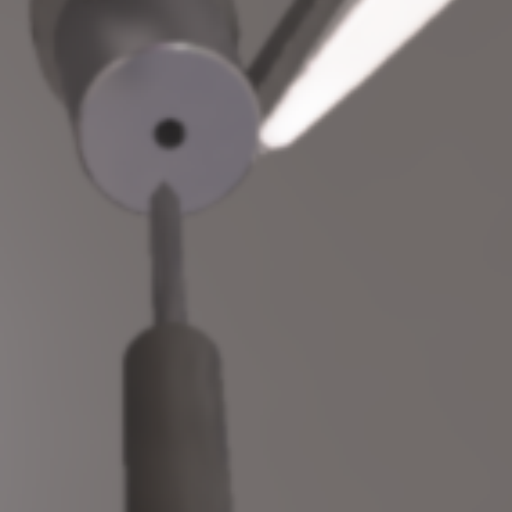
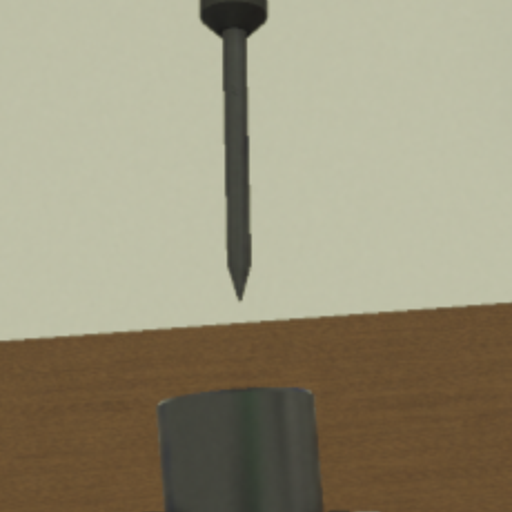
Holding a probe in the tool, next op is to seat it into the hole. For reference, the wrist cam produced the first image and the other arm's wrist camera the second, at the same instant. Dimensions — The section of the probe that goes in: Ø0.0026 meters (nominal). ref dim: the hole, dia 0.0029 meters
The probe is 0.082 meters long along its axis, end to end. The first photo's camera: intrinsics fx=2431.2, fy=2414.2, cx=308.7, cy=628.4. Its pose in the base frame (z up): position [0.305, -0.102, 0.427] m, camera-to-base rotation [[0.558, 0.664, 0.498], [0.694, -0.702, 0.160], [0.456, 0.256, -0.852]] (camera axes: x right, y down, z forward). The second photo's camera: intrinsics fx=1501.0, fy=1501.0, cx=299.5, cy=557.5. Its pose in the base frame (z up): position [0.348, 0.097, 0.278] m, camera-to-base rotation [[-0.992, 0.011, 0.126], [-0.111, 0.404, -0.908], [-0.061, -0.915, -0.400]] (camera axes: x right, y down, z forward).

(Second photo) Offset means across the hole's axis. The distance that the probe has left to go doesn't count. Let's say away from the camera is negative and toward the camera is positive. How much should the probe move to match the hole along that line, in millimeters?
+1.3 mm
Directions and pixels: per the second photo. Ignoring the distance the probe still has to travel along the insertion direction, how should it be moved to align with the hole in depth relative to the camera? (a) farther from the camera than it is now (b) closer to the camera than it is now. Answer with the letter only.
b
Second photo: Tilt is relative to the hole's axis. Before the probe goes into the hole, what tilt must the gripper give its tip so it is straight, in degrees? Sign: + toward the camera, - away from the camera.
-5.5°
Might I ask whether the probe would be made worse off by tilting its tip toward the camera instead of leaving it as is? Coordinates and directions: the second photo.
Yes
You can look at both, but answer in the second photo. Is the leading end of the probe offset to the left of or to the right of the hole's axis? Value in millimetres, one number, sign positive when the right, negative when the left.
1.3
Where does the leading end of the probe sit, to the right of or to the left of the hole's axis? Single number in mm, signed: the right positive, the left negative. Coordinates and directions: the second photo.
1.3
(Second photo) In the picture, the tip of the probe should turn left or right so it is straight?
right
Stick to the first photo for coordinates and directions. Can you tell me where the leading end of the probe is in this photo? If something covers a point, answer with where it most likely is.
(163,182)
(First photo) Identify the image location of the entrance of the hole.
(169,134)
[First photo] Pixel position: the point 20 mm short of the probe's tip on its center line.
(168,297)
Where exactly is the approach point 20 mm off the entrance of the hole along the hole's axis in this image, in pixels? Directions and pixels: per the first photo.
(202,233)
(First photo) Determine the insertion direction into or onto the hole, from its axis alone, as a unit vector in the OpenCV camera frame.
[-0.18, -0.56, 0.81]
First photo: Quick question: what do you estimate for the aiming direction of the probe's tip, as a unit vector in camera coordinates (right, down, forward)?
[-0.07, -0.59, 0.81]
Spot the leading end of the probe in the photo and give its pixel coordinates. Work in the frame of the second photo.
(240,301)
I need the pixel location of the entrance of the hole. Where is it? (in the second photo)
(235,398)
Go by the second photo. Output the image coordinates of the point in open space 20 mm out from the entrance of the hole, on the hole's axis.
(219,202)
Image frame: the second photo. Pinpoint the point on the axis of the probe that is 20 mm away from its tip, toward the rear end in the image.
(235,113)
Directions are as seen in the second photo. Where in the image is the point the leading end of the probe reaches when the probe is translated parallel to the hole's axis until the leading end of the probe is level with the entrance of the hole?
(248,398)
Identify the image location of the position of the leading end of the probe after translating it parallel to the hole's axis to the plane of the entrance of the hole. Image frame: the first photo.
(148,134)
